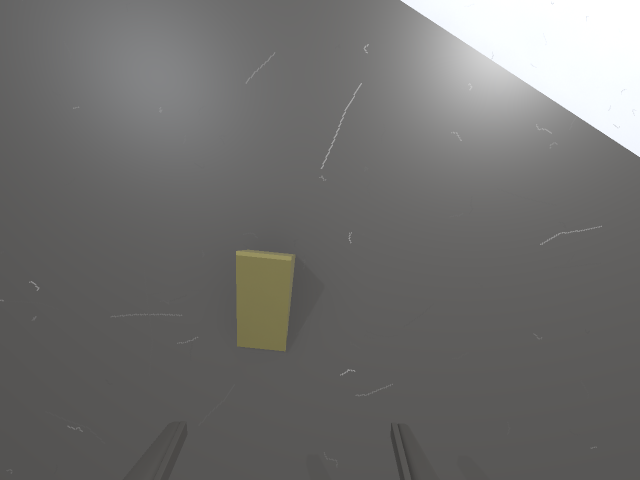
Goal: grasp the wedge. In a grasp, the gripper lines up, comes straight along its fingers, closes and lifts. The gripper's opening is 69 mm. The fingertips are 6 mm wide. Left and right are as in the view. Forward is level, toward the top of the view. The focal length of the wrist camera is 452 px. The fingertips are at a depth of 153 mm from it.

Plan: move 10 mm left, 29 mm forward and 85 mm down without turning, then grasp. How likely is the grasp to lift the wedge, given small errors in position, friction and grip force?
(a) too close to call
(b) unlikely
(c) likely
c

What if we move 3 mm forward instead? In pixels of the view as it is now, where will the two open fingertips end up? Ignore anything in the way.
[187, 418] and [390, 419]

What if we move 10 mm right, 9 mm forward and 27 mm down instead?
[231, 377] and [404, 379]

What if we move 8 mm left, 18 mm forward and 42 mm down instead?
[196, 346] and [356, 347]

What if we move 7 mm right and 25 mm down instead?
[224, 401] and [398, 402]

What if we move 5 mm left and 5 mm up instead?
[168, 433] and [378, 434]

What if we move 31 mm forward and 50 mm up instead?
[123, 380] and [424, 382]
